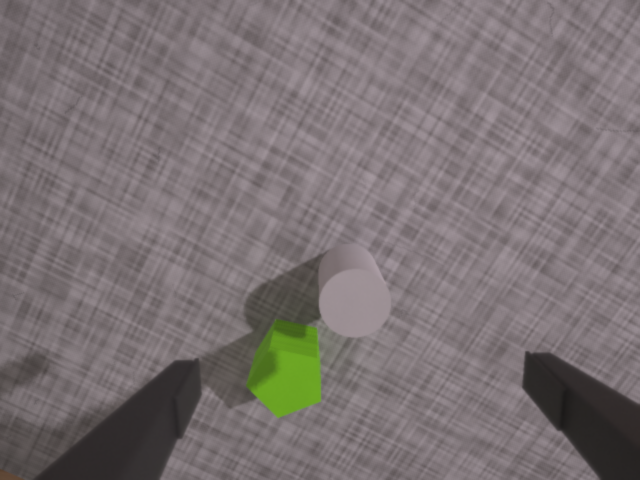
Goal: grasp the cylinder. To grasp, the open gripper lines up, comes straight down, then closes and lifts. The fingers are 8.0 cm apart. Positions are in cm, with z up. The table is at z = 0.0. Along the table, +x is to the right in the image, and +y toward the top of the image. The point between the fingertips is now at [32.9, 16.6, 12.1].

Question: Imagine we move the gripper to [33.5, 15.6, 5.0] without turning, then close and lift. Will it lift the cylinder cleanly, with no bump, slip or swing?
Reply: No.

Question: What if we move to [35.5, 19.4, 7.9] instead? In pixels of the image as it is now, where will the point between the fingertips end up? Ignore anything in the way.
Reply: [433, 229]

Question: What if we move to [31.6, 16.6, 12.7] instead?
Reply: [308, 386]

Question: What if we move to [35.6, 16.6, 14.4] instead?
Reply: [507, 429]
